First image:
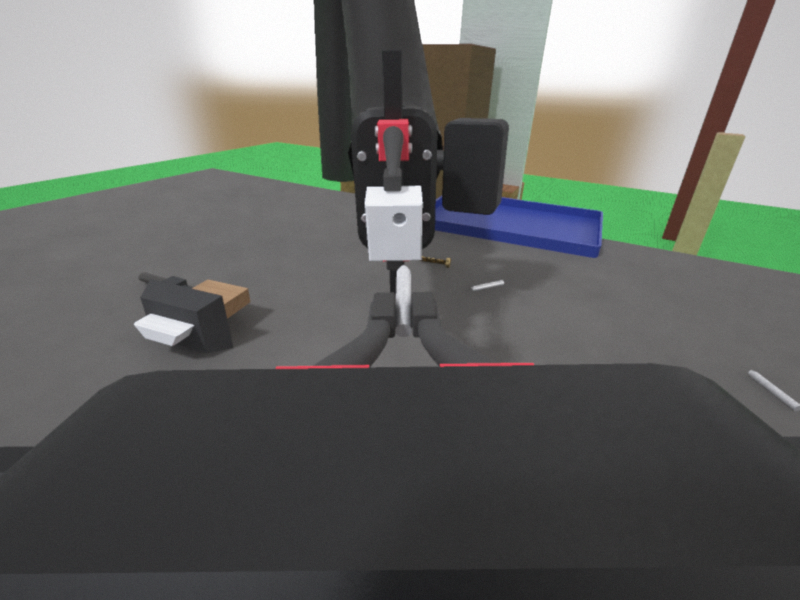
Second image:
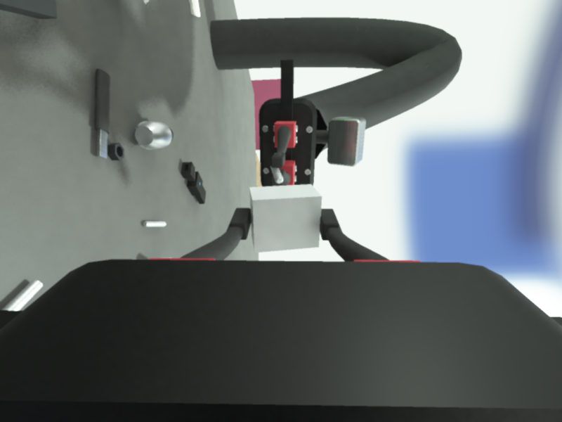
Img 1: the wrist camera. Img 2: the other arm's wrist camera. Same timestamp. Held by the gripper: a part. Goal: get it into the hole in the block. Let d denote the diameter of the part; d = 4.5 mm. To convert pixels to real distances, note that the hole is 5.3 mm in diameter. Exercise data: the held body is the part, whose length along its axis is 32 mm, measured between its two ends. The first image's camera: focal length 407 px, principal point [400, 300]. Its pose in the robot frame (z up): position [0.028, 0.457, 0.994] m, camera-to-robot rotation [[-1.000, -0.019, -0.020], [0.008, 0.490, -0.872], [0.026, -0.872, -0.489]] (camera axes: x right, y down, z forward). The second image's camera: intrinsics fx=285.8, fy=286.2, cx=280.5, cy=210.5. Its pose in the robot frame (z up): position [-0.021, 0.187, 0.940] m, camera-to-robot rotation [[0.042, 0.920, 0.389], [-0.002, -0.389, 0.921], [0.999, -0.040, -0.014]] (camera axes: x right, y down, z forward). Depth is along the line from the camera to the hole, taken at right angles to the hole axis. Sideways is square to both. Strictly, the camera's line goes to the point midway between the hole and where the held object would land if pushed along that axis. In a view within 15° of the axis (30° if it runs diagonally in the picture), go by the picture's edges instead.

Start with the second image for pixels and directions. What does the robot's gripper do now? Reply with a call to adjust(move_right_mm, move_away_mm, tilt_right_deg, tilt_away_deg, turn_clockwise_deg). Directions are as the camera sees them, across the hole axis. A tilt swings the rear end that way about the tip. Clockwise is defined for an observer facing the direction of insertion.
adjust(0.6, 1.9, -3, -2, 0)

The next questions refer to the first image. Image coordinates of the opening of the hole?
[399, 219]

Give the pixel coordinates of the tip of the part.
[403, 269]

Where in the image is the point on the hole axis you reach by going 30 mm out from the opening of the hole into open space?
[399, 262]

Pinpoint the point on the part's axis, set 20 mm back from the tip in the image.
[403, 304]

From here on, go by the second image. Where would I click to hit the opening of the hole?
[295, 204]

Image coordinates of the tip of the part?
[279, 180]

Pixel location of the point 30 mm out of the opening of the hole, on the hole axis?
[282, 184]

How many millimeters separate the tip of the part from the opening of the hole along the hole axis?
31.7 mm

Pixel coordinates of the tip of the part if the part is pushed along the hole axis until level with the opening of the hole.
[291, 201]

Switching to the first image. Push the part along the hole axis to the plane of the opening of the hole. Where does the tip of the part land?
[402, 222]
